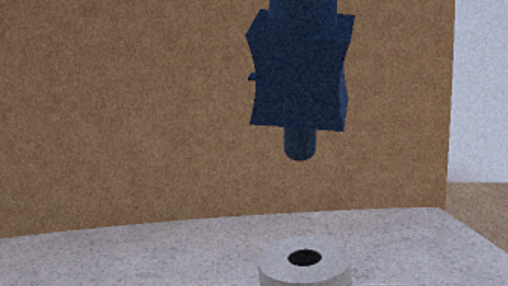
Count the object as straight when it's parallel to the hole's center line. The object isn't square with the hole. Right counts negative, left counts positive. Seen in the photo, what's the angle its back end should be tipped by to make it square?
2.6°
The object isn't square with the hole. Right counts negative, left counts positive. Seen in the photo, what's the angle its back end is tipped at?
-2.6°
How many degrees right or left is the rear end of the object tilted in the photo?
2.6° right.
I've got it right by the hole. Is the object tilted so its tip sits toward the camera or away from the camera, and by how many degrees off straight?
Tip away from the camera, 16.5°
